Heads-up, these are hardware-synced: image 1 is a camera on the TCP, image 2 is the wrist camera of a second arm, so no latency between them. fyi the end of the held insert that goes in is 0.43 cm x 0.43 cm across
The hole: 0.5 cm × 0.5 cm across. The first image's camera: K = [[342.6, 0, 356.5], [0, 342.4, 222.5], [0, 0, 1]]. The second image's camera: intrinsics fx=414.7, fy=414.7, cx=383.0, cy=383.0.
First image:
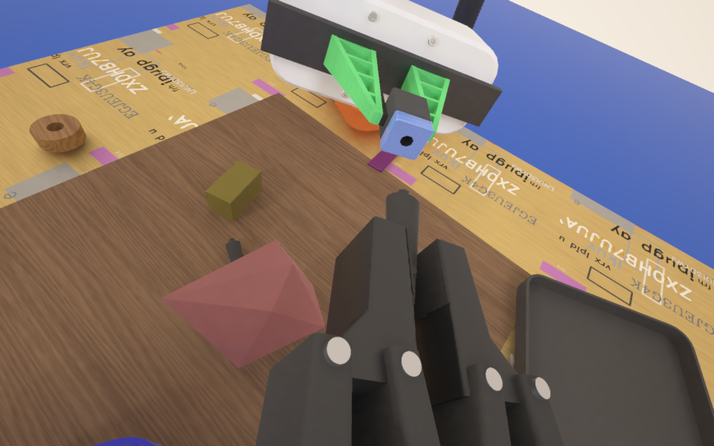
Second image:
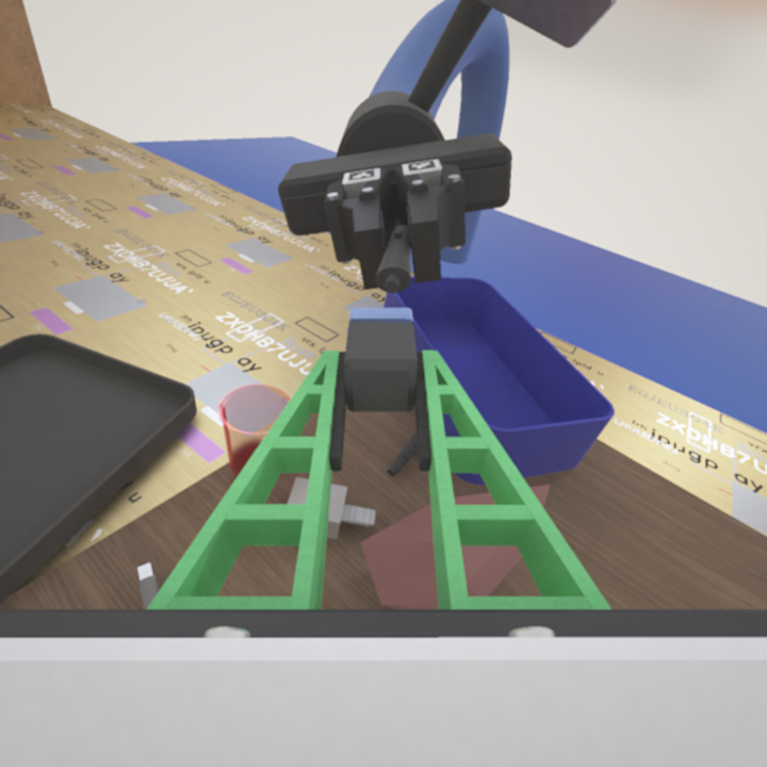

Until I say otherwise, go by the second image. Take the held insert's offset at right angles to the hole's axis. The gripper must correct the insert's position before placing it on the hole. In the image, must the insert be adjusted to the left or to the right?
To the left
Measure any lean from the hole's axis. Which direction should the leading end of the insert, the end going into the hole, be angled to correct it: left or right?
right
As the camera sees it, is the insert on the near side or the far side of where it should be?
the far side
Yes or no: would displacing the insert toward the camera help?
Yes
